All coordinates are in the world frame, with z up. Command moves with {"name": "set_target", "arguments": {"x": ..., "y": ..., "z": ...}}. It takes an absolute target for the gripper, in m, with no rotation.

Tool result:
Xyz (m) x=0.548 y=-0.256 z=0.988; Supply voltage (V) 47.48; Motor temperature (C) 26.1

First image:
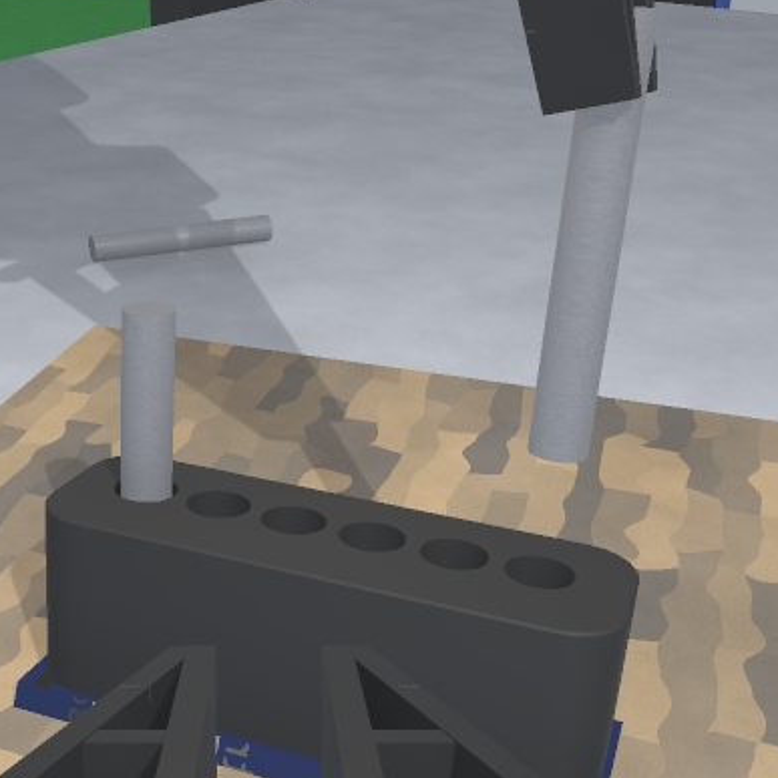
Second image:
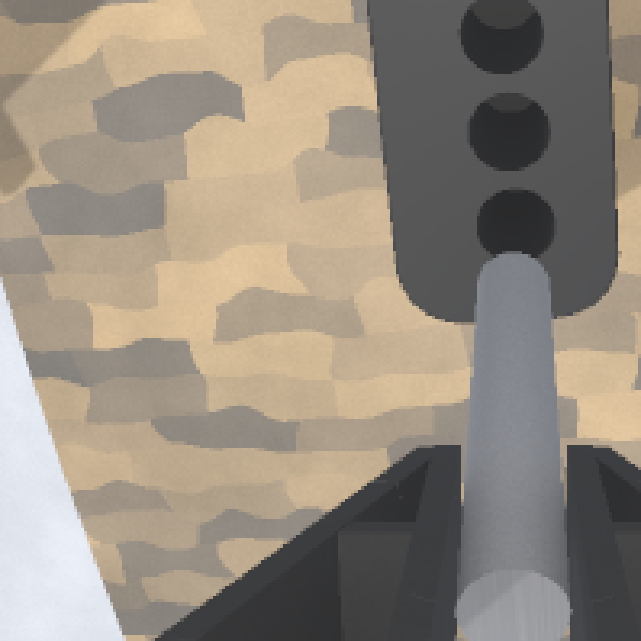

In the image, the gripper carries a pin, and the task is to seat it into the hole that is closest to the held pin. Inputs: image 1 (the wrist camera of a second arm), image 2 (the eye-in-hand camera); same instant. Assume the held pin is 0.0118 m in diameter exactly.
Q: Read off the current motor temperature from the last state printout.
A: 26.1 C

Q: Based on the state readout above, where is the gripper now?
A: x=0.548 y=-0.256 z=0.988

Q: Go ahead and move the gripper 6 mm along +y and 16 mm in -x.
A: {"name": "set_target", "arguments": {"x": 0.532, "y": -0.250, "z": 0.988}}
